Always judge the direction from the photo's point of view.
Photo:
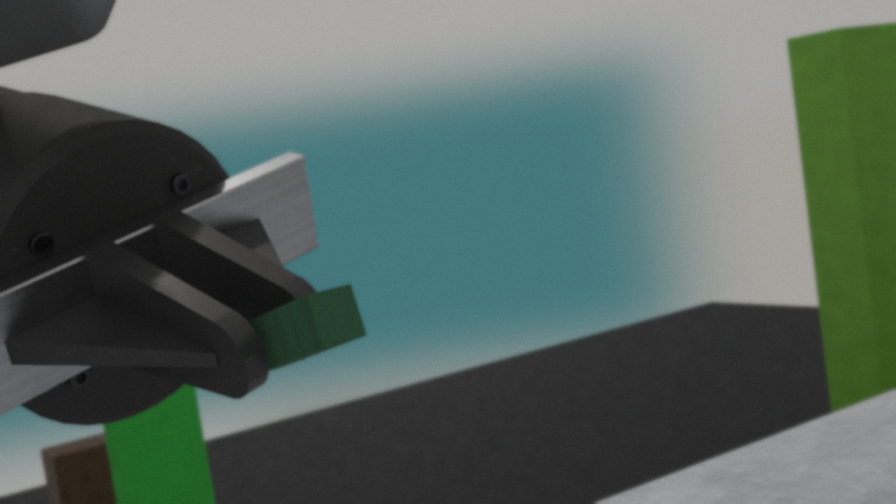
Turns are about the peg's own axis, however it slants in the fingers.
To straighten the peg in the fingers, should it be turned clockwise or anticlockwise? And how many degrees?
Anticlockwise, 13°
